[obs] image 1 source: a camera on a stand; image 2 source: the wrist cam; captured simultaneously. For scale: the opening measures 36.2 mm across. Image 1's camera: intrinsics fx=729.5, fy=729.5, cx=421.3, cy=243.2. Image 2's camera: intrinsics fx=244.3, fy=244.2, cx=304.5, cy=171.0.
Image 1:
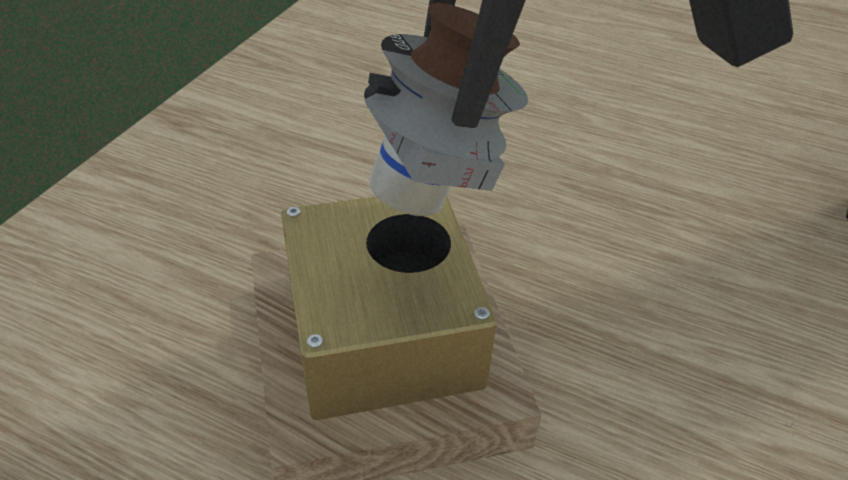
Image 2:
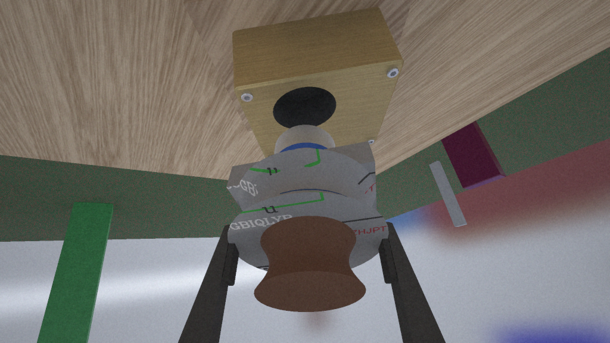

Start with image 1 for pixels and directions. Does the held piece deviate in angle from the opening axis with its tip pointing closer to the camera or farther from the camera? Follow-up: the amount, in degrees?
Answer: 10 deg closer
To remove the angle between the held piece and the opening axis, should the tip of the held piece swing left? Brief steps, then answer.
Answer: Tip at [405, 193]
50 mm back along its center line: [450, 83]
If it were straight, that would be at [406, 86]
The difference has a component of 44.1 px right
At about 2.74 px/mm, that's 44.1 / 2.74 = 16.1 mm
Its back end leans asin(16.1 / 50) = 19° that way, so its tip points left
Answer: No
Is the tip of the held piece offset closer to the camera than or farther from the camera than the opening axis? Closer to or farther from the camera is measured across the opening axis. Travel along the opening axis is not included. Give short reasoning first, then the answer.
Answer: Image 1: tip at [405, 193], opening at [408, 242]
Image 2: tip at [305, 148], opening at [304, 110]
Let g be the gap along the axis, d the offset away from image 1's camera, and s the offset to the right in image 1
s ≈ -1.8 mm
In image 1 it looks 19.6 mm out along the axis: 0.72 g + 0.69 d = 19.6
In image 2 it looks -3.6 mm across the axis (right is positive): -0.96 d + 0.28 s = -3.6
Solving: g = 24.1 mm, d = 3.2 mm
Answer: Farther
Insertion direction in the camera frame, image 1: [-0.03, 0.72, 0.69]
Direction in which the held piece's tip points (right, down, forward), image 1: [-0.35, 0.78, 0.52]
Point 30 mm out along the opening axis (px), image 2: [313, 156]
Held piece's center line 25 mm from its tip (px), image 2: [306, 183]
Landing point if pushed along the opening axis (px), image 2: [298, 112]
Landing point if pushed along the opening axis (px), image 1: [404, 236]
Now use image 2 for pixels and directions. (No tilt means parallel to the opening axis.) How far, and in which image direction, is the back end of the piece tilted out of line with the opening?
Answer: 5° to the left
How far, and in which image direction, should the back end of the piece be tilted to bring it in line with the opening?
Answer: 5° to the right
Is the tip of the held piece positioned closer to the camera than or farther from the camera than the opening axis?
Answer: Farther
